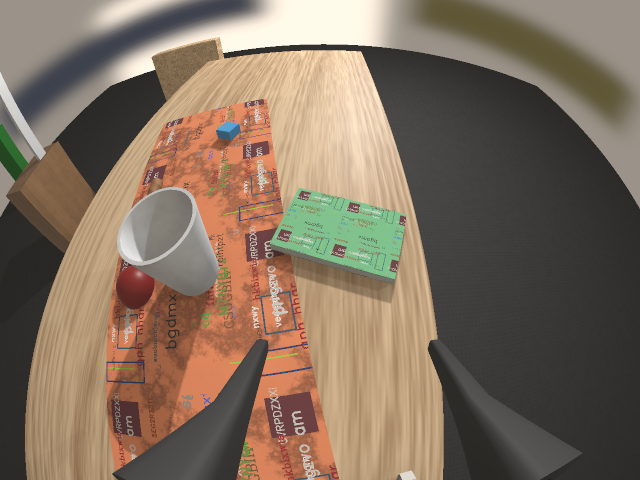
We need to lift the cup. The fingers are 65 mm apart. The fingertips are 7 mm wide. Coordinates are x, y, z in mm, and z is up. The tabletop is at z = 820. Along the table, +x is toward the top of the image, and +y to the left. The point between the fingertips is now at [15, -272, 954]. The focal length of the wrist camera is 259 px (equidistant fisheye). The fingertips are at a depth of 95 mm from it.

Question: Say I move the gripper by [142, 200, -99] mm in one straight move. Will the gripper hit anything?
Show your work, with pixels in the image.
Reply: Path of the gripper's tip: [350, 348] to [157, 222]
Height above the table: 134 mm to 35 mm
After 120 mm, a finger hits the cup at [166, 255].
Answer: Yes
